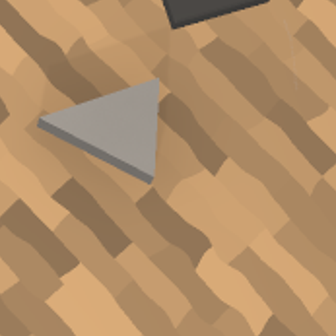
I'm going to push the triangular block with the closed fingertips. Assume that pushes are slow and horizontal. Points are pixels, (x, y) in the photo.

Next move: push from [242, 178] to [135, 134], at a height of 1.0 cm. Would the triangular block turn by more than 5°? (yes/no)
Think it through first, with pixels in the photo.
In the photo, it goes mostly left.
The center of mass is at [115, 128].
The push's line passes through the center of mass.
Pushing left, through the center of mass, slides it with almost no turn.
Answer: no
